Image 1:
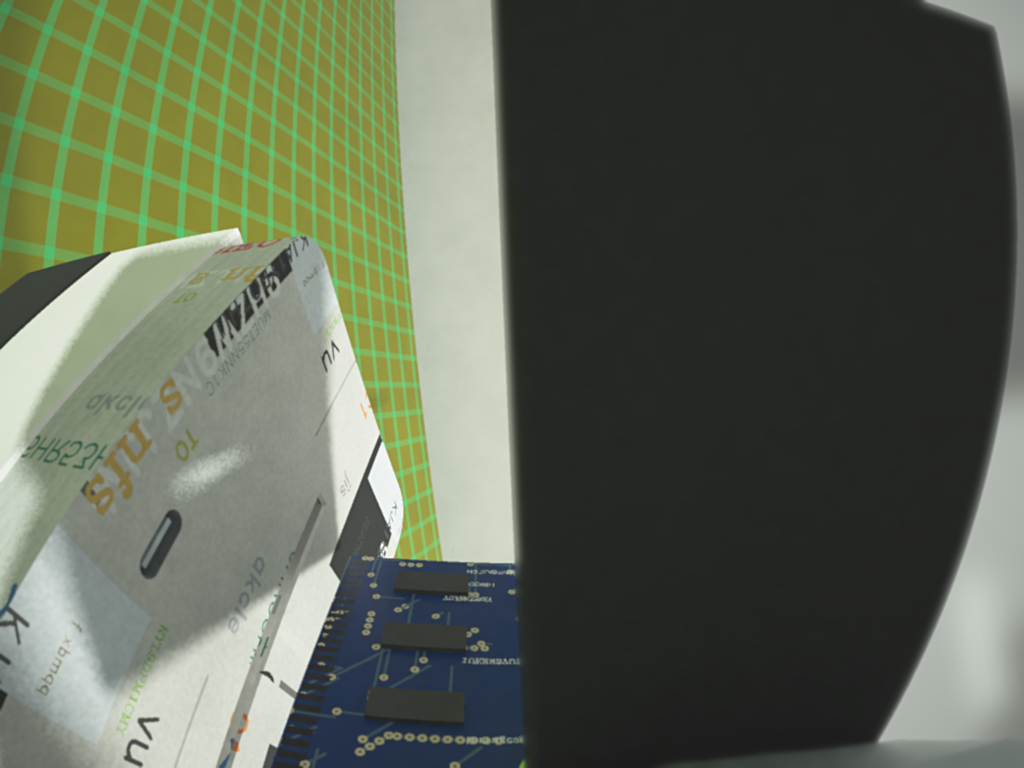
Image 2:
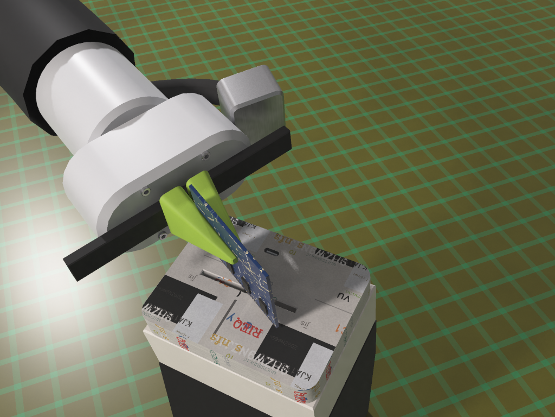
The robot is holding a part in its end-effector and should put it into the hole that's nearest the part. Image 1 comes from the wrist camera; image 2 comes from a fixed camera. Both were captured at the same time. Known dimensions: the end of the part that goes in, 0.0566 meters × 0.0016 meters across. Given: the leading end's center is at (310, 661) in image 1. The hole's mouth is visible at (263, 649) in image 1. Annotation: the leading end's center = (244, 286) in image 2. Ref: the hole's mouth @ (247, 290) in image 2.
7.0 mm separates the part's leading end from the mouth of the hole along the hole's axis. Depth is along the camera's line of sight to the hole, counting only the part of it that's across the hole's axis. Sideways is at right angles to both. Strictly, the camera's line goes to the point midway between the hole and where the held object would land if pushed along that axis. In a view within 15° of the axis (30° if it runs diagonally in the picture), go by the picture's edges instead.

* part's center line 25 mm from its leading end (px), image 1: (483, 675)
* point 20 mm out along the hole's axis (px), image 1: (389, 675)
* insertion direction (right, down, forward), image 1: [-0.99, 0.00, 0.14]
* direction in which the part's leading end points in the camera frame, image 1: [-1.00, -0.04, -0.06]
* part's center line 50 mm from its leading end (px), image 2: (232, 246)
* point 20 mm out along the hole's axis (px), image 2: (241, 269)
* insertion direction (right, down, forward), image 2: [0.10, 0.63, 0.77]
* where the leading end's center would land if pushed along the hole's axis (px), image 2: (246, 293)
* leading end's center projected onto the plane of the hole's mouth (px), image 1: (270, 652)
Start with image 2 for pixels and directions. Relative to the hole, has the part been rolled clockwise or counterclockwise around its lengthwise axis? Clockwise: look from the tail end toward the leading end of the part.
clockwise
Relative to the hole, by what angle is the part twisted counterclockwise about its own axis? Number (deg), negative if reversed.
-25
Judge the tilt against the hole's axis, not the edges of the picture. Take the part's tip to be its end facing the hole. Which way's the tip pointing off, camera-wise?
Away from the camera.
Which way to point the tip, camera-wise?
Toward the camera.
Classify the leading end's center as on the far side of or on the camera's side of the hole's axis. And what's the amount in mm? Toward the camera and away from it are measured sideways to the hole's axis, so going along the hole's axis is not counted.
camera's side, 2 mm
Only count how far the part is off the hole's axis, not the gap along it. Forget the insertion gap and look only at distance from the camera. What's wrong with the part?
Too close to the camera.
